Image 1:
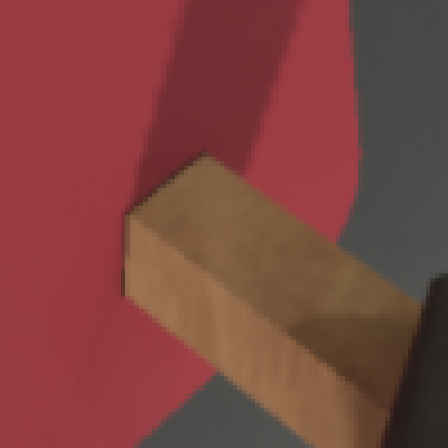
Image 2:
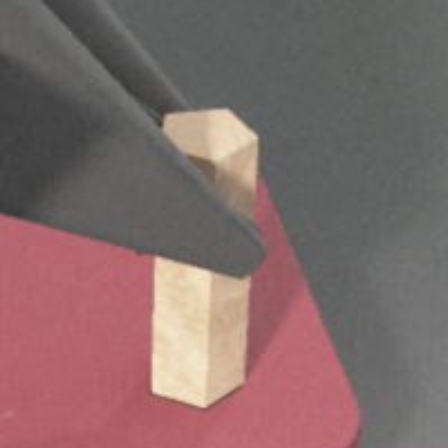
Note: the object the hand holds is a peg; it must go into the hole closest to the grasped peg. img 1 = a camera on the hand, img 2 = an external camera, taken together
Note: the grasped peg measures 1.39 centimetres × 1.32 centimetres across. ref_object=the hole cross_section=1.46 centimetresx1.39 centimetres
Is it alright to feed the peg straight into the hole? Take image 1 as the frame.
Yes. It's lined up and straight, so push it straight in.
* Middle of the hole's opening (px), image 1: [177, 228]
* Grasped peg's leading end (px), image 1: [179, 228]
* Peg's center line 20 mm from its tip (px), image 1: [346, 354]
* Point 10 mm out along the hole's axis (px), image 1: [257, 286]
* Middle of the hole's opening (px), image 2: [194, 380]
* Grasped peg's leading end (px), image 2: [194, 378]
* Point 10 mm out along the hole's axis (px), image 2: [197, 324]
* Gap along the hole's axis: 0 mm
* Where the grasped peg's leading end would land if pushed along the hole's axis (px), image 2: [194, 379]
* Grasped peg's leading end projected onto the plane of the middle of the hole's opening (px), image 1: [177, 227]
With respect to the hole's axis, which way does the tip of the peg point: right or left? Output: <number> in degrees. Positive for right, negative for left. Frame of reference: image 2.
0.7
